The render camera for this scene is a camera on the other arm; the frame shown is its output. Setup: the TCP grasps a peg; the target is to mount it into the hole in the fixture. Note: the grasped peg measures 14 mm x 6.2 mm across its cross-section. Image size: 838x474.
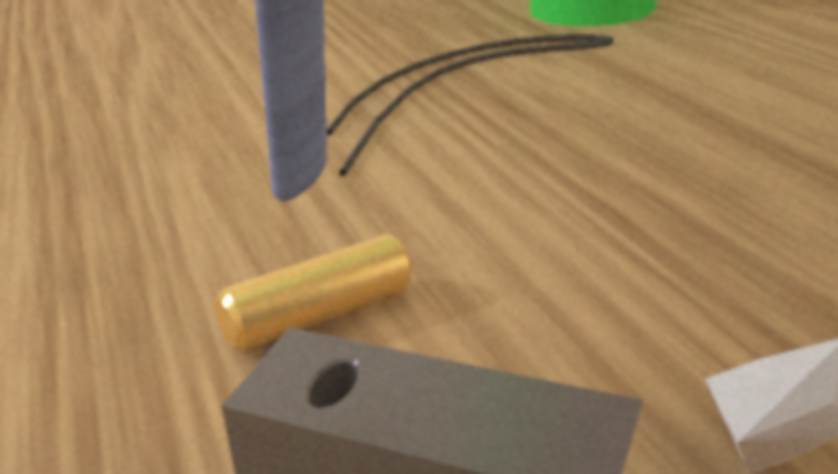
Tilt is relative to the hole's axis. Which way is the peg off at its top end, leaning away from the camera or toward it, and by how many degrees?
Toward the camera, 11°

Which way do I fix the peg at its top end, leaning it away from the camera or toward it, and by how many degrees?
Away from the camera, 11°

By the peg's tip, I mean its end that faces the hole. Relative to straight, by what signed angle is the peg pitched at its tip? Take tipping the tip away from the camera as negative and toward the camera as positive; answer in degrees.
-11°

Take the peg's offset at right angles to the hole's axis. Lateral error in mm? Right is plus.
-3.2 mm

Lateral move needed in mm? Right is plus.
3.2 mm

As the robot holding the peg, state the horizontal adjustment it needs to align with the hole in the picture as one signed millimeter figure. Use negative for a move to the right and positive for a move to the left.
-3.2 mm

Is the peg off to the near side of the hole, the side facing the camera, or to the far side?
near

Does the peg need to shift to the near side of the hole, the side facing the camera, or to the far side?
far
